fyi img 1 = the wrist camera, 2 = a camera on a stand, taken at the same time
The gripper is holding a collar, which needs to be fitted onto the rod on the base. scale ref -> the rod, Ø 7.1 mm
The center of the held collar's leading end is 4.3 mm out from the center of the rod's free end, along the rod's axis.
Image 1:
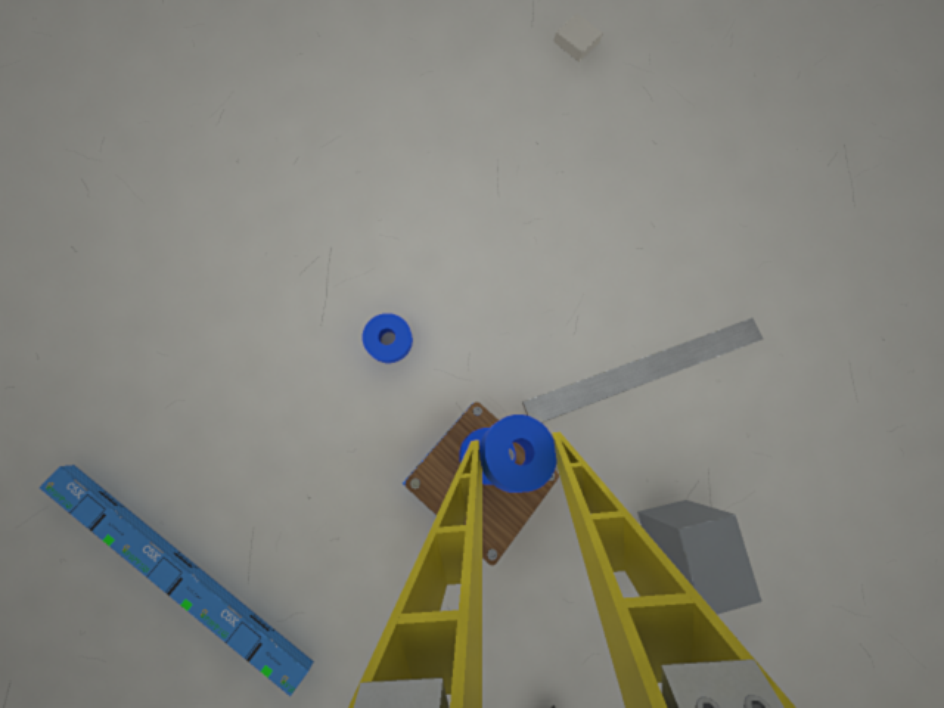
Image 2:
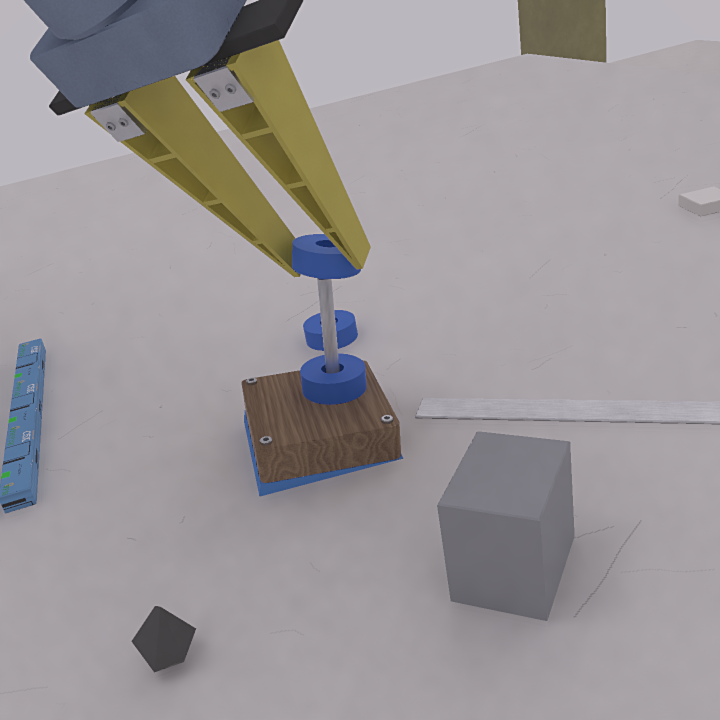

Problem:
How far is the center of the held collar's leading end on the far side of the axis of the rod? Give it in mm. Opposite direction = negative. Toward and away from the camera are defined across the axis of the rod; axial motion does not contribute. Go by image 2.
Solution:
-1.1
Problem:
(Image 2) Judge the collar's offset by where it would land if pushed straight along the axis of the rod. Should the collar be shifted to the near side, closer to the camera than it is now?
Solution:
No
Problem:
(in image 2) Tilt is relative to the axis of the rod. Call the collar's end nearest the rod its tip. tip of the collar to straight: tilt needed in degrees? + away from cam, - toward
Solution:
+2°
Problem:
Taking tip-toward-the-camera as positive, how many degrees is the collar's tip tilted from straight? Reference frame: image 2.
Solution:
2 degrees
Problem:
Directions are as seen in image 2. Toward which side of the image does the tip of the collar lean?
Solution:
Left
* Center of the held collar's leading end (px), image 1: (513, 455)
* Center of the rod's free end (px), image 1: (507, 455)
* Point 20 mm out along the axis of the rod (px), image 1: (517, 455)
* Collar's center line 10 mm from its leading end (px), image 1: (520, 452)
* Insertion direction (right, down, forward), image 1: [-0.14, 0.26, 0.96]
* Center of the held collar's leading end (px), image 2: (326, 268)
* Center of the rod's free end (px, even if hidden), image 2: (324, 275)
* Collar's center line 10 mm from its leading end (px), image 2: (327, 248)
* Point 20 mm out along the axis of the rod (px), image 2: (320, 236)
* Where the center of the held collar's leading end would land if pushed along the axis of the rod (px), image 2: (327, 276)
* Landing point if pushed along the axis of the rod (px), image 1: (511, 455)
